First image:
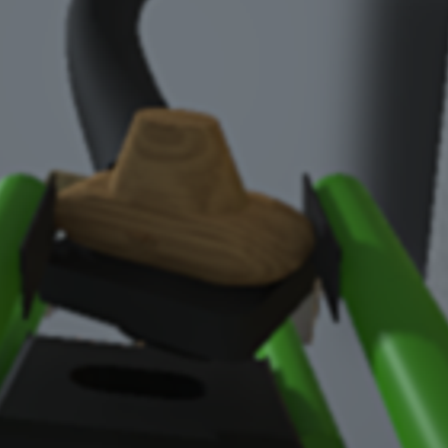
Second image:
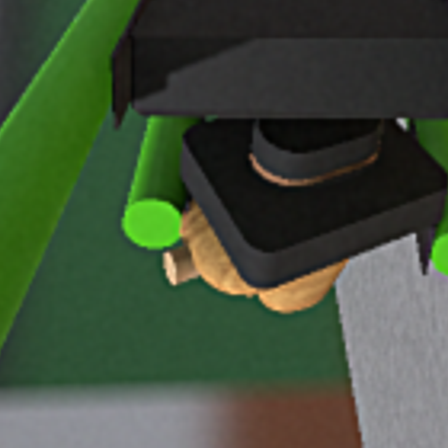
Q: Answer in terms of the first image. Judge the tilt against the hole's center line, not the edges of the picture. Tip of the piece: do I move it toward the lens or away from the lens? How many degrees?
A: Toward the lens, 15°

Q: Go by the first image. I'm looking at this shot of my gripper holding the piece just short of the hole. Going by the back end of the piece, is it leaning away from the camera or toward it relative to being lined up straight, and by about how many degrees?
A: Toward the camera, 15°

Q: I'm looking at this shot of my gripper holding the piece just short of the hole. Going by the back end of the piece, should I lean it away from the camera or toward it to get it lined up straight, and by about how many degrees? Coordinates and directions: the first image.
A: Away from the camera, 15°

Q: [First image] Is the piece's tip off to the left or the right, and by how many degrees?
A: The right, 6°

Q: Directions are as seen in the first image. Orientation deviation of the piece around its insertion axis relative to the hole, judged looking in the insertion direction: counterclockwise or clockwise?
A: clockwise

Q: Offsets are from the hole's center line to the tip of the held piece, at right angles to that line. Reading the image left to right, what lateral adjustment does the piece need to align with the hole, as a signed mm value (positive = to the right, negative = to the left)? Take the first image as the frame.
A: -7.4 mm

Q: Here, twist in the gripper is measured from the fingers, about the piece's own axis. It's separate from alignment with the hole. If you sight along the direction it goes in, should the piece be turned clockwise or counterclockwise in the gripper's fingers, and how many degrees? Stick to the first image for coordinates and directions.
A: Counterclockwise, 30 degrees

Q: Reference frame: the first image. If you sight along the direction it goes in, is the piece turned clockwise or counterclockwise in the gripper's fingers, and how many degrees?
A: Clockwise, 30 degrees

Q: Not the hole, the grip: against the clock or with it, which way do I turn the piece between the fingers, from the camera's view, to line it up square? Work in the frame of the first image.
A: against
